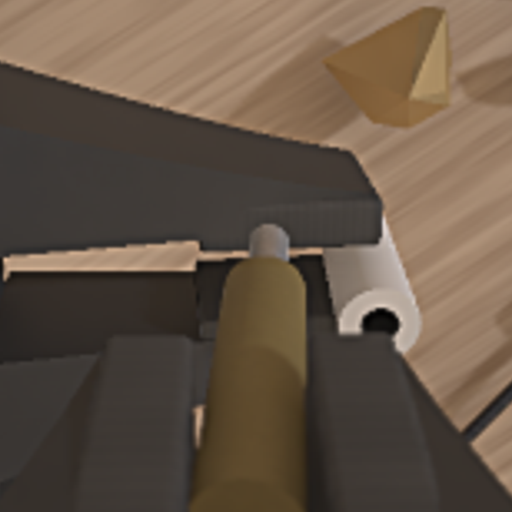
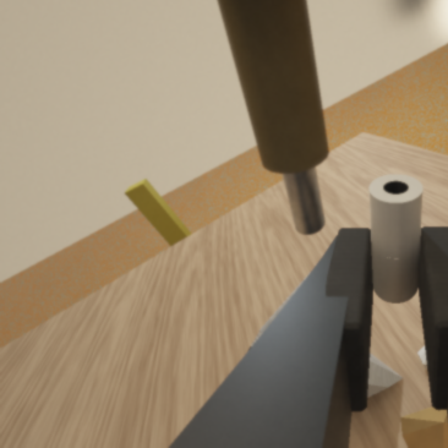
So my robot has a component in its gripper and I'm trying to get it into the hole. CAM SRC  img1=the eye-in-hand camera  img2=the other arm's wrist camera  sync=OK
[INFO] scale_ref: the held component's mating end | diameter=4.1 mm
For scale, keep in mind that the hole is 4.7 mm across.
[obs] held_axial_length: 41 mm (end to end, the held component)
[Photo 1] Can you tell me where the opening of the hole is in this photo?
(379, 325)
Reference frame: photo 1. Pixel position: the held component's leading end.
(268, 240)
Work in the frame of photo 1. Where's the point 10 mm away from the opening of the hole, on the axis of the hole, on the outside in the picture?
(395, 379)
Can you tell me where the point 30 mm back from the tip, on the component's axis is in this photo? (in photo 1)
(254, 416)
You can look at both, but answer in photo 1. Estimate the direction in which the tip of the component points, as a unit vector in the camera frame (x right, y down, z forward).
[0.06, -0.31, 0.95]
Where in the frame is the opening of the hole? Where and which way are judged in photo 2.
(395, 187)
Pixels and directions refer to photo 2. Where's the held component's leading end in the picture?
(310, 225)
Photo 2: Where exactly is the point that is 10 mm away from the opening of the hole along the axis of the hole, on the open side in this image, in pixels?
(395, 135)
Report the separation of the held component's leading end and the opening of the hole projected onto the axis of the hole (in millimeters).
2.2 mm
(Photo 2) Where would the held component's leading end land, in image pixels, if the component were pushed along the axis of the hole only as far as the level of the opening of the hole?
(312, 237)
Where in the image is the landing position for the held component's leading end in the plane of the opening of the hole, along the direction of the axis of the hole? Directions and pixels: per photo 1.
(267, 231)
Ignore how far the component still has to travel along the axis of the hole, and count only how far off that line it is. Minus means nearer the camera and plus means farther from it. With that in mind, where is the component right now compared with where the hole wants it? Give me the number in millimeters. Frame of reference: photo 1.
-14.7 mm
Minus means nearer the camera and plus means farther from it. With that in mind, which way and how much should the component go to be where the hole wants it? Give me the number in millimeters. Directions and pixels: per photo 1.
+14.7 mm
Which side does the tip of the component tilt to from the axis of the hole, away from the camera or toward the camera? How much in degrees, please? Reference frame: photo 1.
Away, 2°
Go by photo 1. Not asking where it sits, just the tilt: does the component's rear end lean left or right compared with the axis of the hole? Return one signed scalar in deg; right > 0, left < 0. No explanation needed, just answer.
-4
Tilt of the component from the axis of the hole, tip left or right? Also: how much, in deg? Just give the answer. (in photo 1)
Right, 4°
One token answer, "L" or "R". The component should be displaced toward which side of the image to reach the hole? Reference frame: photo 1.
R
